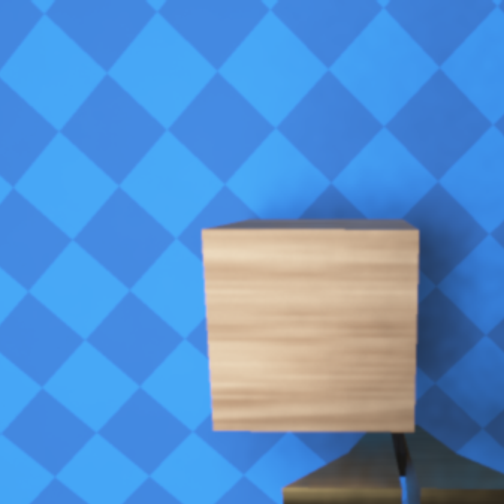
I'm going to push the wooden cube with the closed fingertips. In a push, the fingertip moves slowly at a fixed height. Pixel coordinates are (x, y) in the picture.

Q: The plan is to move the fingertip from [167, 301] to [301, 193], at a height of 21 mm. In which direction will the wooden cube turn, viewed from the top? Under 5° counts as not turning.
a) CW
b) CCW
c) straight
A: a

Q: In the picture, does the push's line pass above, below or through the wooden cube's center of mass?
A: Above it

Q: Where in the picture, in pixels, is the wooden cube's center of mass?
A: [321, 310]
